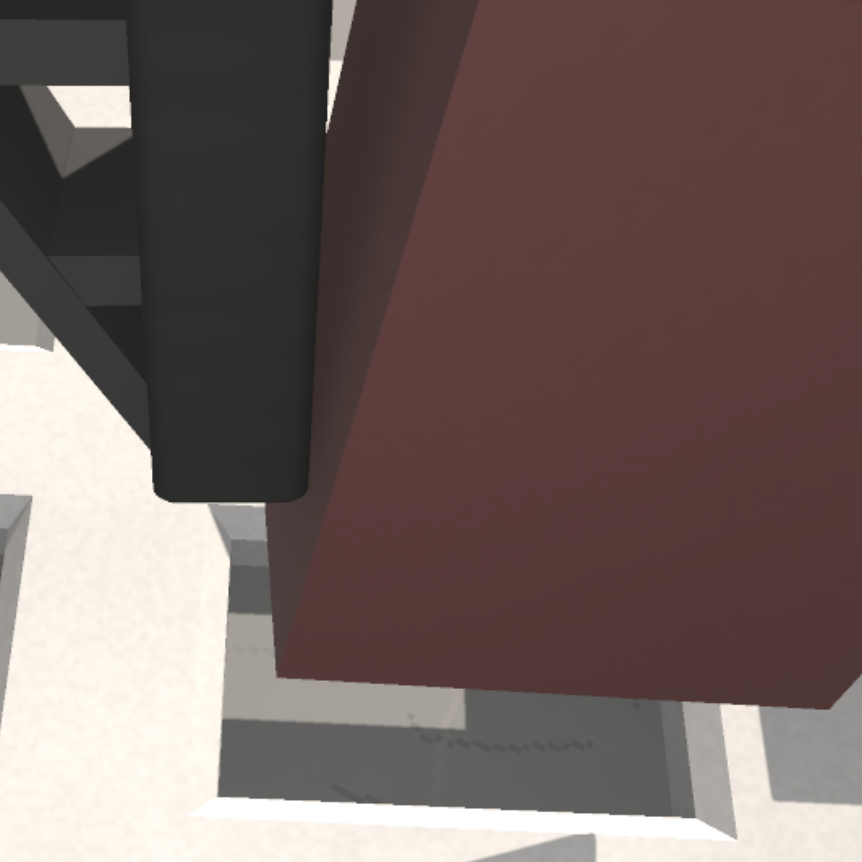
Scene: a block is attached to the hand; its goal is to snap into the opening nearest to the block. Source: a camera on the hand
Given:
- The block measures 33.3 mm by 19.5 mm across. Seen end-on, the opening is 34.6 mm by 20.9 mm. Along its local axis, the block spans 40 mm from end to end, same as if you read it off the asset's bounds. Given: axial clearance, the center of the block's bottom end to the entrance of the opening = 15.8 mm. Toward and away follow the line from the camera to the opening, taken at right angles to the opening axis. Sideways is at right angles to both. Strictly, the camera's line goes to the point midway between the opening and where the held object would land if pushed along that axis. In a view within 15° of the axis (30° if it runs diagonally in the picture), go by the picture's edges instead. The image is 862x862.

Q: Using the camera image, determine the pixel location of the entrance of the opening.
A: [457, 662]
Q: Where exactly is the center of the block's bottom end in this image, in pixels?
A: [528, 569]
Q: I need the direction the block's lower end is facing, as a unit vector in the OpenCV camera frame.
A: [-0.17, 0.64, 0.75]
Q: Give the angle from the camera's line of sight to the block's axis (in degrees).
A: 46 deg
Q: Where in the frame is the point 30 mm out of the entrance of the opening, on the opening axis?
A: [556, 450]
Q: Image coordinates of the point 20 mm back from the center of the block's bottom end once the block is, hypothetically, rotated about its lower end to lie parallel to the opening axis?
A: [622, 385]
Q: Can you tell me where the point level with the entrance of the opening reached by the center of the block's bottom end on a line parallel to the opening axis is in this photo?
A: [480, 662]
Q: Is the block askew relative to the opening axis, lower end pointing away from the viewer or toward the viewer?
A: Toward
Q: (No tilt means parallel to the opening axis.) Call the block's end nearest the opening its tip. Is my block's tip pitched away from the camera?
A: No.
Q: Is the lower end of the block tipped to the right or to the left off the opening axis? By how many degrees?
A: 0 deg
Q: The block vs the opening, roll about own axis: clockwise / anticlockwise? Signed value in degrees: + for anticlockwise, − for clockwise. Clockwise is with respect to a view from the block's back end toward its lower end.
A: 4
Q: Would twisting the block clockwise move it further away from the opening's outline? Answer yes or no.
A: No
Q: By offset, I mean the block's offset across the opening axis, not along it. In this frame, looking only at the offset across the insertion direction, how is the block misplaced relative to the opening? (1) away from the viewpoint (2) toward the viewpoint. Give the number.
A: 1
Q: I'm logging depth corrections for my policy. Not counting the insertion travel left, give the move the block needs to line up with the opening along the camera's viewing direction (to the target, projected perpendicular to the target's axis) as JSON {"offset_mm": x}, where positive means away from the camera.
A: {"offset_mm": -0.9}
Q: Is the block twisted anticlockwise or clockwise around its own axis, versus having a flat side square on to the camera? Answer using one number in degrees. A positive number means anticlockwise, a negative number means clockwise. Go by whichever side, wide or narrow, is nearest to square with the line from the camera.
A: 30
